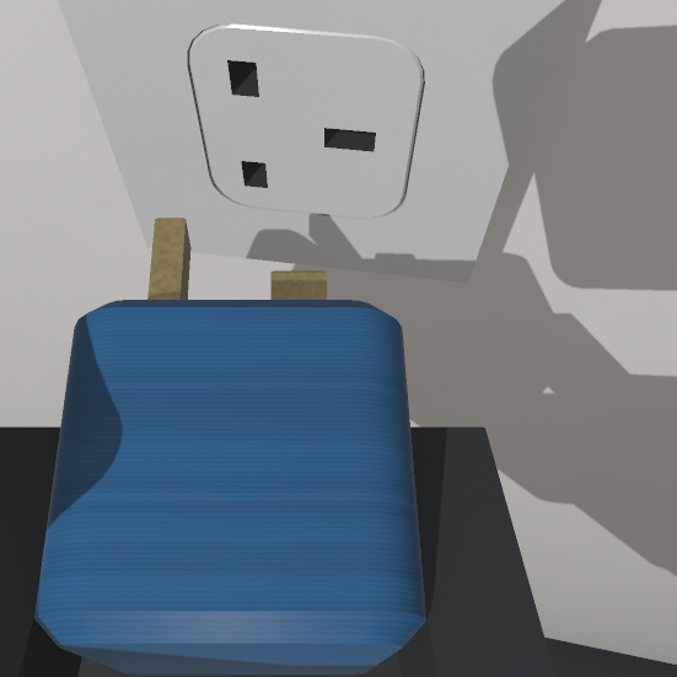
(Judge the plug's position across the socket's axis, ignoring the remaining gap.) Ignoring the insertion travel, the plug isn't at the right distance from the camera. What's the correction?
Move it farther from the camera.
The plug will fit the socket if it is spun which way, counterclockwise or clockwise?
counterclockwise
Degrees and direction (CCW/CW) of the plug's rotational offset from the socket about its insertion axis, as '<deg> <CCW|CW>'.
3 CW
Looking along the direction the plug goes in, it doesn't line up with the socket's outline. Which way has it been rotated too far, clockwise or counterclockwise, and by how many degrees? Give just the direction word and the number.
clockwise 3
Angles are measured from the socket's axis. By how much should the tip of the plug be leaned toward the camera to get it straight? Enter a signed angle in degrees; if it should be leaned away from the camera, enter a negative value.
3°
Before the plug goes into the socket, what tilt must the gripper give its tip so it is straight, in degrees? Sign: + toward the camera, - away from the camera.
+3°
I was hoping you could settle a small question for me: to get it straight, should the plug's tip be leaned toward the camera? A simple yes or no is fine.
Yes
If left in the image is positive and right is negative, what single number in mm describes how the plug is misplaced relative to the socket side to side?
+4.4 mm
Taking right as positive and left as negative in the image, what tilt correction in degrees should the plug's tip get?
9°
